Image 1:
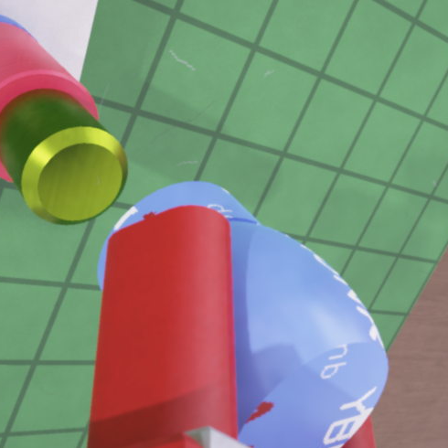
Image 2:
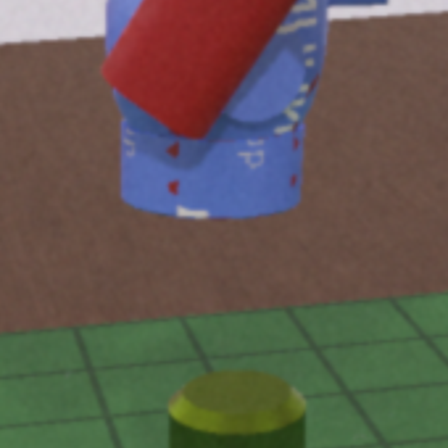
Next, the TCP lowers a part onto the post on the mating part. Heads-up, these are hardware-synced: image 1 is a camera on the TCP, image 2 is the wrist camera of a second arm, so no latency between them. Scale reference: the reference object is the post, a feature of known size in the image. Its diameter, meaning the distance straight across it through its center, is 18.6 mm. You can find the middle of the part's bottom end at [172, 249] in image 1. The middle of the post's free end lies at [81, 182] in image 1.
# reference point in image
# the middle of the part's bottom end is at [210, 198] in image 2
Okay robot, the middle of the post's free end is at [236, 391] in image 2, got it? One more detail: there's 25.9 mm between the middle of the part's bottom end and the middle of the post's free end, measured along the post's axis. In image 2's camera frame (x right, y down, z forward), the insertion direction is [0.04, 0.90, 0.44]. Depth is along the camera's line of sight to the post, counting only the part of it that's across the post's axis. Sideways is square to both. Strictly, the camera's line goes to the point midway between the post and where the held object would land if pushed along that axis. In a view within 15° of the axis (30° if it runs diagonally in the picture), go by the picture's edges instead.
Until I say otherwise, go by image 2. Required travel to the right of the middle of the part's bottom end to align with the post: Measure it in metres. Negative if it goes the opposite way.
+0.003
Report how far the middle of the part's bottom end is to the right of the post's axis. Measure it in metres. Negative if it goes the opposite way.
-0.003
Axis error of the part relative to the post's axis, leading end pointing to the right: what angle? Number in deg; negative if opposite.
-2
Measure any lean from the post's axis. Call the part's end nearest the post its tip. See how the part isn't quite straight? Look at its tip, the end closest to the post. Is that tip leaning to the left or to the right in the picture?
Left
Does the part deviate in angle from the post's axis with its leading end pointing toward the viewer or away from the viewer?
Toward
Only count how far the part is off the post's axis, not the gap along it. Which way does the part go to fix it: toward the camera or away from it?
Toward the camera, 3 mm.
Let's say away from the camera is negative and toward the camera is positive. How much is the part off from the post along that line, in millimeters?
-3 mm
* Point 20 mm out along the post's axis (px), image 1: [127, 241]
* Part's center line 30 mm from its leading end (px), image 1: [293, 394]
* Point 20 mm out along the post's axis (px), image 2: [236, 249]
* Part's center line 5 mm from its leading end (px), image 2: [211, 159]
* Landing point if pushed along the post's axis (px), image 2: [212, 382]
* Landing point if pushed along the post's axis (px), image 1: [106, 173]
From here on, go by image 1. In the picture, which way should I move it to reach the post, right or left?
left
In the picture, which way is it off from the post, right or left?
right
